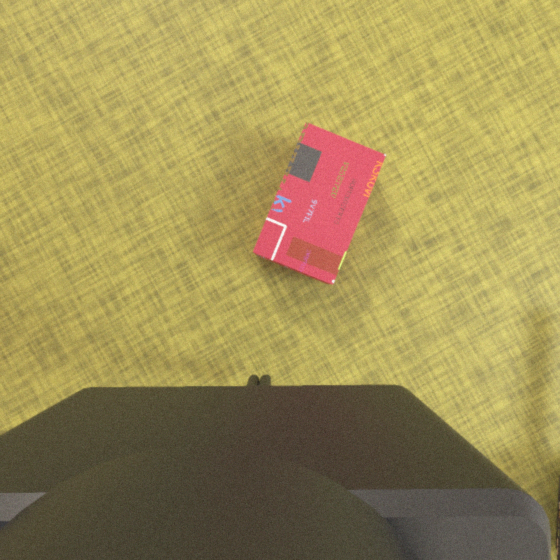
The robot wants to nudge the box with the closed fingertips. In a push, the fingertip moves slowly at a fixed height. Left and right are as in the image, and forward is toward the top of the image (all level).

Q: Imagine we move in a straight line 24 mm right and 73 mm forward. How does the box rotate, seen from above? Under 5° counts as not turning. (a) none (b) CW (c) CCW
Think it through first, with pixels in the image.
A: The push goes from (259, 383) to (308, 235).
In the image, it goes mostly up.
The center of mass is at (316, 208).
The push's line passes through the center of mass.
Pushing up, through the center of mass, slides it with almost no turn.
Answer: a
